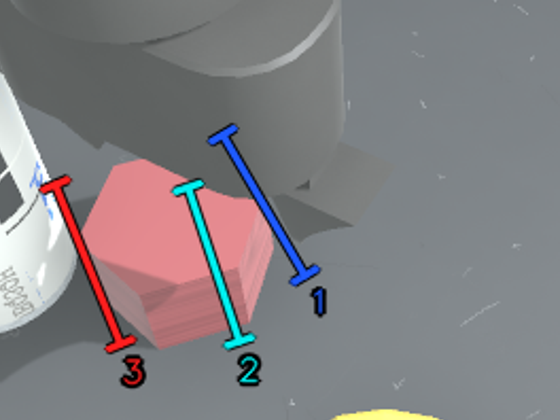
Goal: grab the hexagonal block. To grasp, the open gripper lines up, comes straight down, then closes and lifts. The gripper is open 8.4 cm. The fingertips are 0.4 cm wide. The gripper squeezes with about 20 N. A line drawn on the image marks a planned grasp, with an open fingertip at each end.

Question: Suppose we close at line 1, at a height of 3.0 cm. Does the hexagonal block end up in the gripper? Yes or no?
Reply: No
